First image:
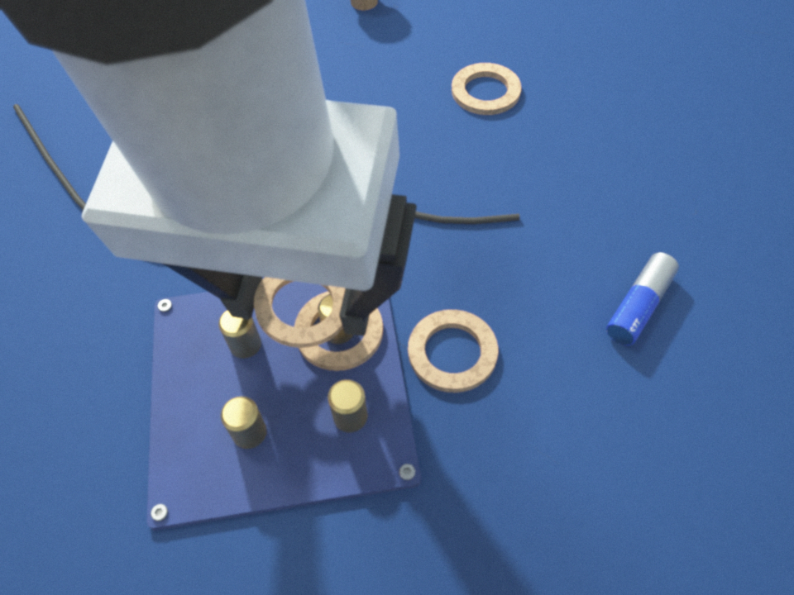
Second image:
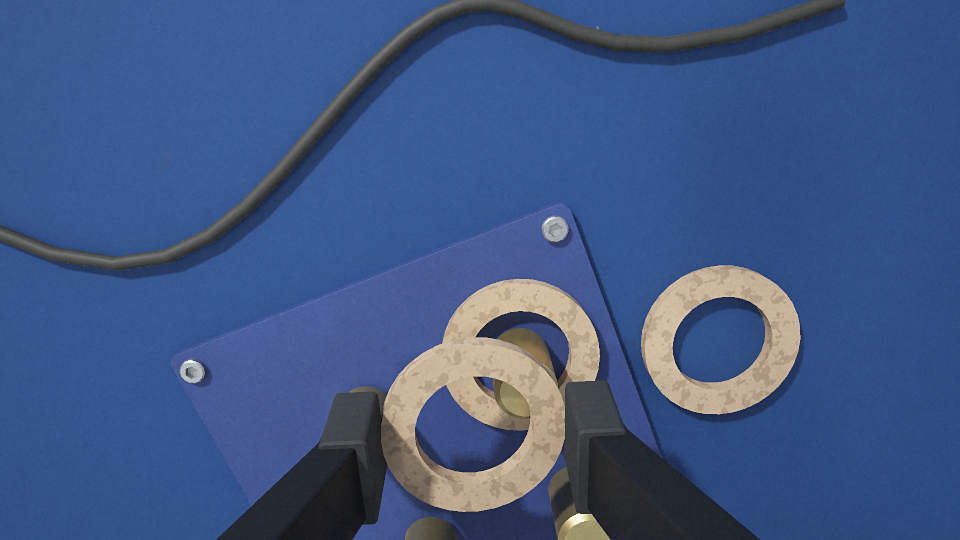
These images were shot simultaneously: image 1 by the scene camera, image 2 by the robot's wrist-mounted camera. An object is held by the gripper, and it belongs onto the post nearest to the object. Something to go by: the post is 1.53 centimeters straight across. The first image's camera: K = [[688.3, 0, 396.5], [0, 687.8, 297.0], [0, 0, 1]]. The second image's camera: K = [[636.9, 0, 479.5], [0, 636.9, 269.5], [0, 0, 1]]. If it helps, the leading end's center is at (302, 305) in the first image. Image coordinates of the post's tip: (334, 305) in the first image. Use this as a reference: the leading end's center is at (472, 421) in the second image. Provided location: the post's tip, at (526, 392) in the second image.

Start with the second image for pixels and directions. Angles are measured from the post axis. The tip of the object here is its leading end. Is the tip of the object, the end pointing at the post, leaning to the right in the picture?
No

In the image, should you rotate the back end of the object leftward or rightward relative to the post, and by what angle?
Leftward, 6°

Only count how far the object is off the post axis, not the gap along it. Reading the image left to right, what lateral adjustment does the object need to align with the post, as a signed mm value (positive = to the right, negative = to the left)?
+13.0 mm

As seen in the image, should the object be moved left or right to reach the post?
Right

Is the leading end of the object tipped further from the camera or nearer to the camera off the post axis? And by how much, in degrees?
Nearer, 1°

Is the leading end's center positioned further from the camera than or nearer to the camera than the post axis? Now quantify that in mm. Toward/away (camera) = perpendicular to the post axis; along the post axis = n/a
Further, 4.1 mm

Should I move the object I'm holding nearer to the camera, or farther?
I should move it nearer.

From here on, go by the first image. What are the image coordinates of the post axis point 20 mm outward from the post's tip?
(329, 280)

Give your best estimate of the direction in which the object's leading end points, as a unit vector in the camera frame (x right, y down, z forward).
[-0.08, 0.51, 0.86]

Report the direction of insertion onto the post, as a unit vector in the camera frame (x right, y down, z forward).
[0.02, 0.54, 0.84]

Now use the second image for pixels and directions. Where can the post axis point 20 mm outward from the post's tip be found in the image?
(534, 437)

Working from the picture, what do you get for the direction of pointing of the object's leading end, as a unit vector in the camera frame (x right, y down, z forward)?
[-0.12, -0.27, 0.95]

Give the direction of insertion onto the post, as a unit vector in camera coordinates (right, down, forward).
[-0.01, -0.27, 0.96]

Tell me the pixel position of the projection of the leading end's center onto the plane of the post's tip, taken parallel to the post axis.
(472, 413)

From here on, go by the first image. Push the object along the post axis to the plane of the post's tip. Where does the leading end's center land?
(304, 310)
